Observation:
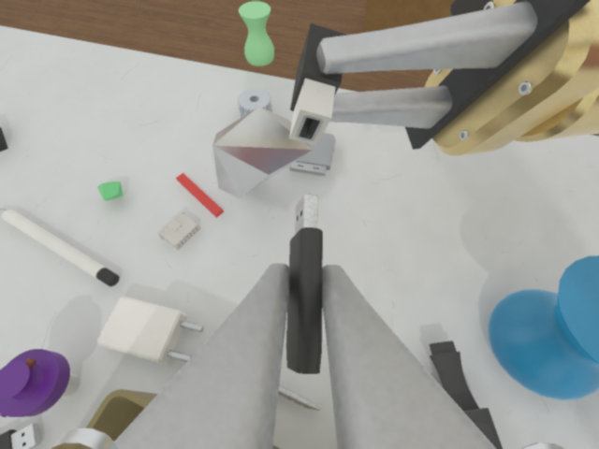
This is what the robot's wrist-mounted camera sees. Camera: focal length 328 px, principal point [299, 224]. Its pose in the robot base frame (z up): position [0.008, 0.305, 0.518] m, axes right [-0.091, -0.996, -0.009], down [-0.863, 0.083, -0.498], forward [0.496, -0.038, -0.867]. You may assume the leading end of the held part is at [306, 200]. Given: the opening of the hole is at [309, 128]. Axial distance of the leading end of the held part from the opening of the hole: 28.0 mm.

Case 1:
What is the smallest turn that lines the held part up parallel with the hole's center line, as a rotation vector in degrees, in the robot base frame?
[1, 1, -6]

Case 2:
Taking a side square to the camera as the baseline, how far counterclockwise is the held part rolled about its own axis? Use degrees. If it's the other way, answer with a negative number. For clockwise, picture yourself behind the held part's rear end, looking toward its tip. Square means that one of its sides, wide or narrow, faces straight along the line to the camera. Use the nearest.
-15

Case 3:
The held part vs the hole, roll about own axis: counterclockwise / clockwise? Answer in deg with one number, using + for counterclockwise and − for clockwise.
-2

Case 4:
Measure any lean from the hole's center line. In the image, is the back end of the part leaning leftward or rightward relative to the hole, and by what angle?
Rightward, 6°

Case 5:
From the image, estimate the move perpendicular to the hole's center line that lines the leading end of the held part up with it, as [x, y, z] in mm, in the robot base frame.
[0.6, 2.6, 0.2]

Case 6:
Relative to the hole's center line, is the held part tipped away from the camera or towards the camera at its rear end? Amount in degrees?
1° away

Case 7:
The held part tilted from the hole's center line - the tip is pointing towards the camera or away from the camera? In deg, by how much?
1° towards

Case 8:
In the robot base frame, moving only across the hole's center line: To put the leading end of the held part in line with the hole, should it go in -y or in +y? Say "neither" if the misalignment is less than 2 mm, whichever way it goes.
+y

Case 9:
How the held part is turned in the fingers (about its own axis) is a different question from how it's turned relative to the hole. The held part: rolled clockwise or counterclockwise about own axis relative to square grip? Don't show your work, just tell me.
clockwise
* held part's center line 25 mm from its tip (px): [304, 275]
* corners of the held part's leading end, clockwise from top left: [304, 193], [318, 194], [307, 207], [295, 205]
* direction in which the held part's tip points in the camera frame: [0.03, -0.95, 0.30]
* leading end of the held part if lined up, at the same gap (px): [298, 199]
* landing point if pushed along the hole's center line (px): [316, 129]
